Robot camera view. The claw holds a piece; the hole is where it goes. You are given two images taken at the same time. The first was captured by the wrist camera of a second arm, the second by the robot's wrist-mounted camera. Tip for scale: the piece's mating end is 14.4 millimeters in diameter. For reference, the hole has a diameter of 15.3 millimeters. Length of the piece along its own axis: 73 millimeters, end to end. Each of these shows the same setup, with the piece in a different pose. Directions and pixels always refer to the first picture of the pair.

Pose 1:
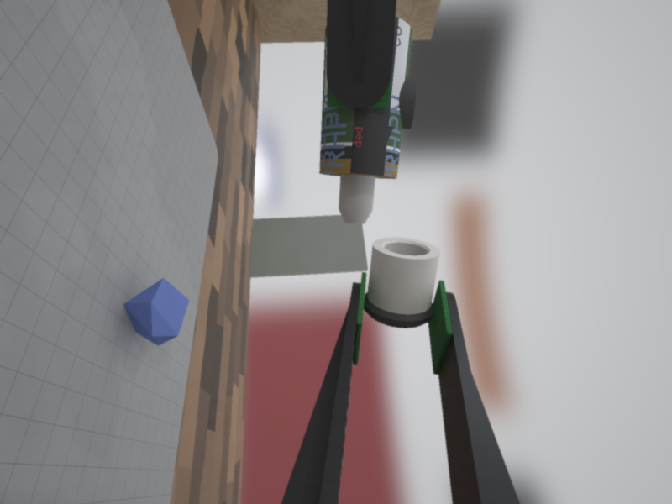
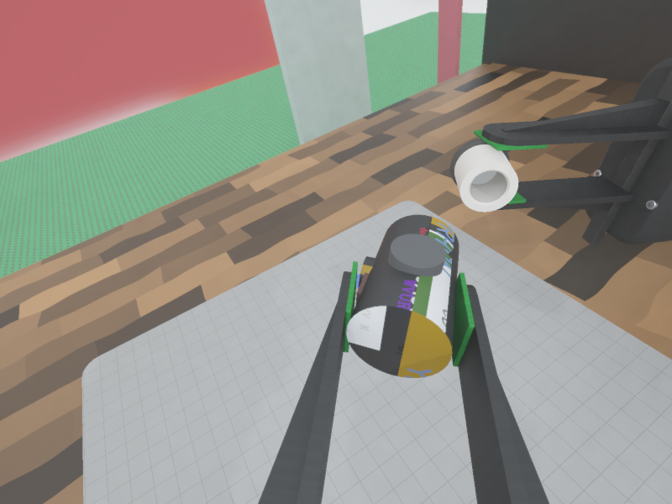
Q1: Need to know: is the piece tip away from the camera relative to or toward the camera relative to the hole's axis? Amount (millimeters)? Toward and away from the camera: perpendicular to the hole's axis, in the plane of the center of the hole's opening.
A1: away, 22.8 mm
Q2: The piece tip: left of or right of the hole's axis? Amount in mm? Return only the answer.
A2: left, 20.6 mm
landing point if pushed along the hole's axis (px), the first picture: [354, 224]

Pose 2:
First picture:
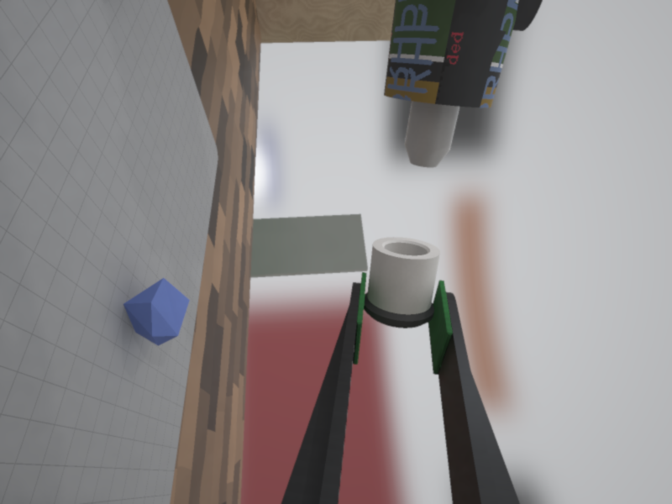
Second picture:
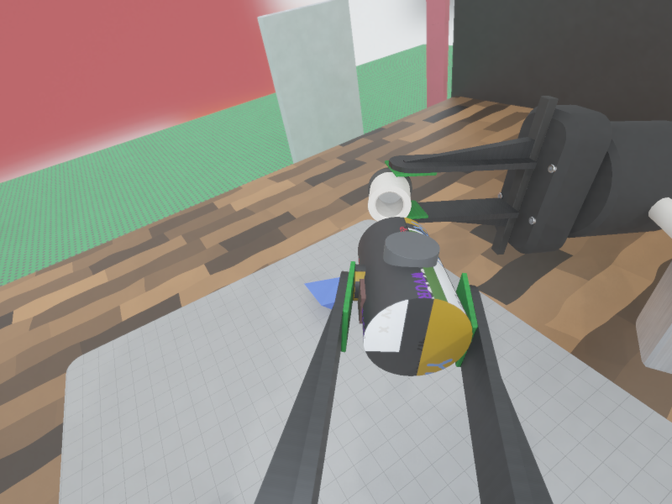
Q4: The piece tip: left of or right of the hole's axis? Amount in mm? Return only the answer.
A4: right, 1.9 mm
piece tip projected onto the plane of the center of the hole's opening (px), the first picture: [411, 247]

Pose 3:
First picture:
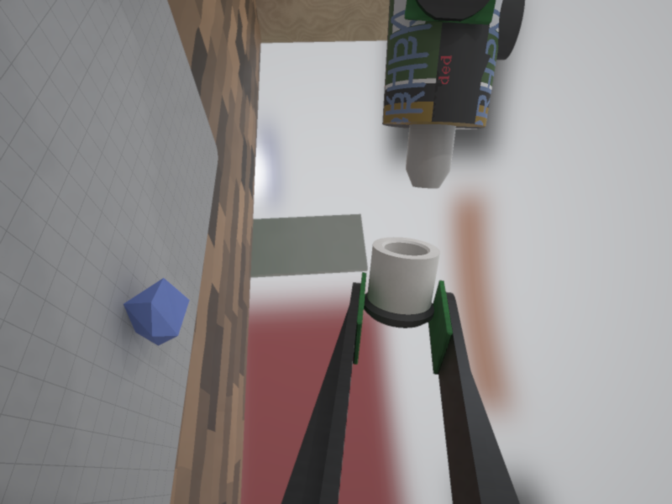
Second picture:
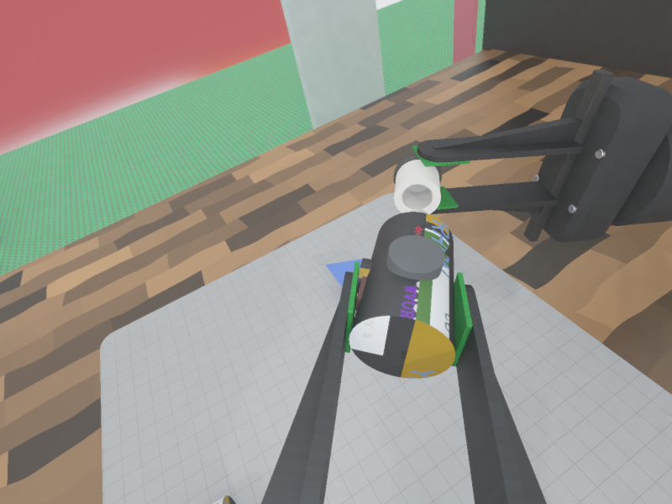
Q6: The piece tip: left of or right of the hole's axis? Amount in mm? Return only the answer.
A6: right, 3.7 mm
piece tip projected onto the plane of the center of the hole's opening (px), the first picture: [416, 248]

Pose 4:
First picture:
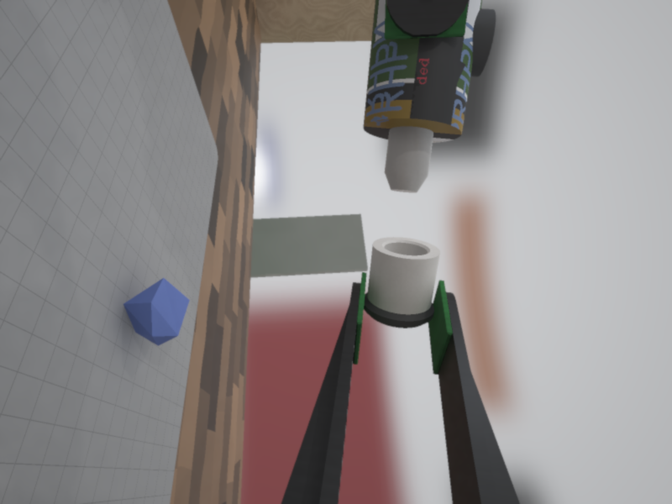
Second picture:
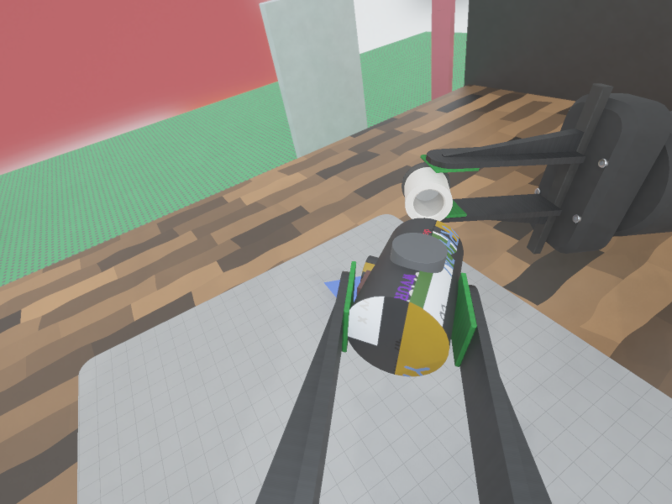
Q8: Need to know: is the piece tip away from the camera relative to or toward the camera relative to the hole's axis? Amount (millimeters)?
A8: toward, 1.1 mm
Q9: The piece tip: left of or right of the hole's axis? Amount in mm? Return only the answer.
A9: left, 3.2 mm
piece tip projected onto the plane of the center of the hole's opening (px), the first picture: [396, 246]

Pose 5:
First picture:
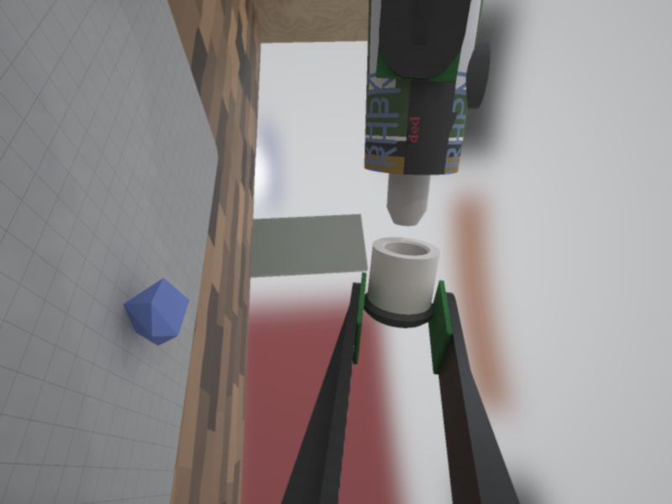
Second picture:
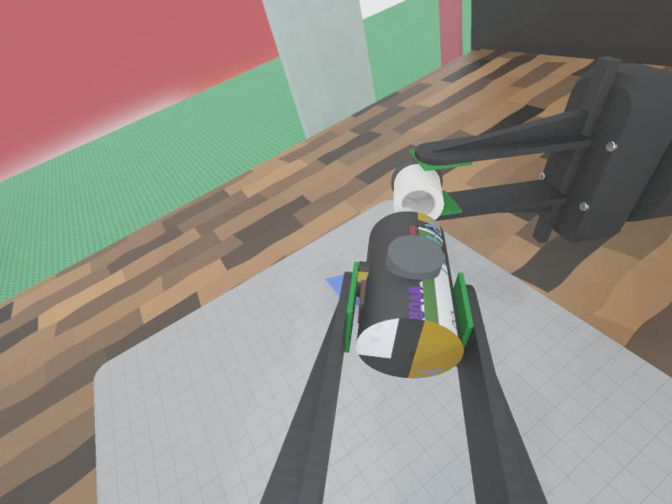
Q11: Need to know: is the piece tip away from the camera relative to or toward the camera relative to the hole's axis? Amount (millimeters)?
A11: away, 5.9 mm
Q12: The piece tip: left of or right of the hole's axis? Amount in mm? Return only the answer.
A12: left, 1.4 mm
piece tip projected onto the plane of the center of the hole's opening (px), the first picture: [402, 241]
